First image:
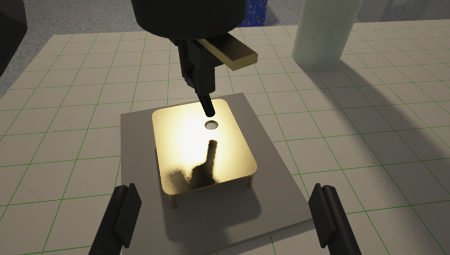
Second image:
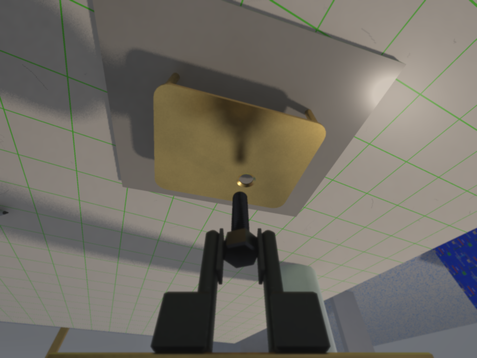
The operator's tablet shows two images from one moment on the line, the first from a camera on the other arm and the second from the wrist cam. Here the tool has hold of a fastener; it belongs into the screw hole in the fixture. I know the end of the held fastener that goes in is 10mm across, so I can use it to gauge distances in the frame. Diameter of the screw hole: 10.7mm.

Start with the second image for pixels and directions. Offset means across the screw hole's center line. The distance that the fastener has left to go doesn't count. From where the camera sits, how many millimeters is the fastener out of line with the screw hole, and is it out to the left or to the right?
4.5 mm, to the left
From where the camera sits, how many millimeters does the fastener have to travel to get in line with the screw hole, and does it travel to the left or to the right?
4.5 mm, to the right
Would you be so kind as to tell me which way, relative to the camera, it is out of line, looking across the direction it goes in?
Toward the camera
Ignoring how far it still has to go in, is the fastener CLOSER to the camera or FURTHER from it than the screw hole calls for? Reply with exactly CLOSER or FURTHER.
CLOSER
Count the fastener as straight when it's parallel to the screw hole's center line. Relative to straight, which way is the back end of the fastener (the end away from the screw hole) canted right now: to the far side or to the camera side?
Camera side
